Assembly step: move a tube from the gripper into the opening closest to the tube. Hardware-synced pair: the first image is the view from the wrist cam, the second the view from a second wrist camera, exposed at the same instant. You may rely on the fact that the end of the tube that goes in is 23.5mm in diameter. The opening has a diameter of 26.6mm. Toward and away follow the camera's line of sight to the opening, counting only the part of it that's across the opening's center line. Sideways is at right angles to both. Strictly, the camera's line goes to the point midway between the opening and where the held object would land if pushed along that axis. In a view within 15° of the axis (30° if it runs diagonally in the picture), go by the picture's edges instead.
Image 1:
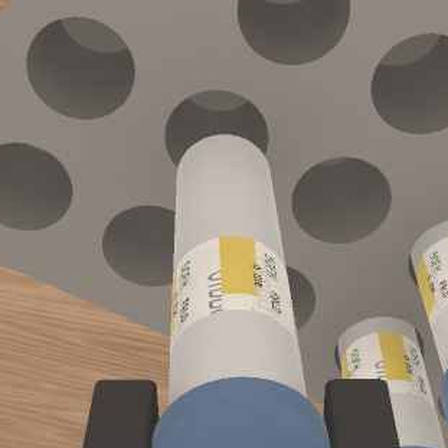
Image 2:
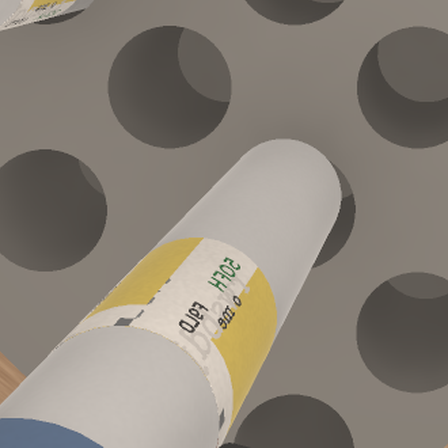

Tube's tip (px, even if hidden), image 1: (223, 176)
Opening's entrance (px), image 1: (216, 138)
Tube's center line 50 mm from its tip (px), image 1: (230, 282)
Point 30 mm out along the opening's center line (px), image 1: (214, 196)
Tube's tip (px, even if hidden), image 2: (285, 193)
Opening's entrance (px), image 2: (294, 210)
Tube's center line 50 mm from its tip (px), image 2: (201, 311)
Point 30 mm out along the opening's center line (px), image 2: (262, 266)
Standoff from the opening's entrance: 8.5 mm
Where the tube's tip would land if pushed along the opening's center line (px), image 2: (293, 180)
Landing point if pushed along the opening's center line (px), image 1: (223, 160)

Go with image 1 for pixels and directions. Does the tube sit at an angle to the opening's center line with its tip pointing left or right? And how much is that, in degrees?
Left, 2°

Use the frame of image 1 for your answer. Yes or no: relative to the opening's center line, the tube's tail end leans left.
No

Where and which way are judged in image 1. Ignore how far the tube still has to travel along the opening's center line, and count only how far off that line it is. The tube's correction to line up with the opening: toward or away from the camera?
Toward

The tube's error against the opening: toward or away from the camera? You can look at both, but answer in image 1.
Away

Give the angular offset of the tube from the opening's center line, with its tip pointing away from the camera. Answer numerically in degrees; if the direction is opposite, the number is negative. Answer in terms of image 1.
3
